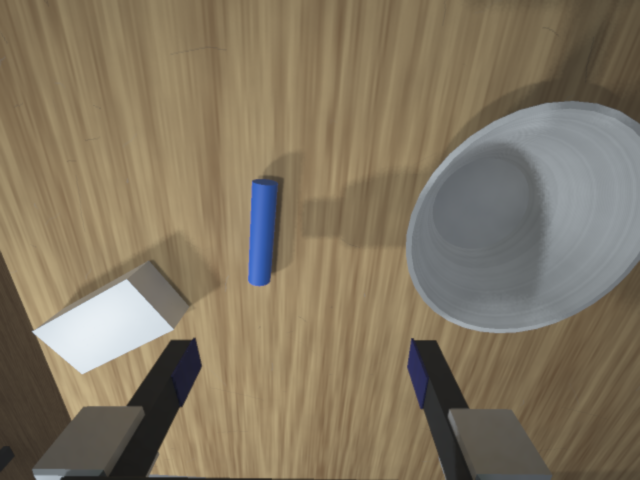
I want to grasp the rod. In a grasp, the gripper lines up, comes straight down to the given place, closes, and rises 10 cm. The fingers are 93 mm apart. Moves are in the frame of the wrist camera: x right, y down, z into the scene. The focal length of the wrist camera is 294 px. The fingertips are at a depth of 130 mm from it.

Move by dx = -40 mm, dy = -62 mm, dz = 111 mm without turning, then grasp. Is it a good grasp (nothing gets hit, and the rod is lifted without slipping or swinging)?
Yes

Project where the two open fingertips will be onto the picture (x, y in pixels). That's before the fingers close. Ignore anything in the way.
[205, 225] and [318, 224]

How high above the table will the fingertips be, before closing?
7 mm

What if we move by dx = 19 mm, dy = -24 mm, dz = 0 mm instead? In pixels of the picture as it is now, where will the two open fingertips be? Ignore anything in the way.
[241, 297] and [451, 297]

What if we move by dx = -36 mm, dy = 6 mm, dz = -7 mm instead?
[107, 372] and [327, 373]

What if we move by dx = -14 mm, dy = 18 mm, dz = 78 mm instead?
[224, 335] and [355, 336]

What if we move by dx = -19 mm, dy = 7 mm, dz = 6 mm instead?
[164, 361] and [363, 362]
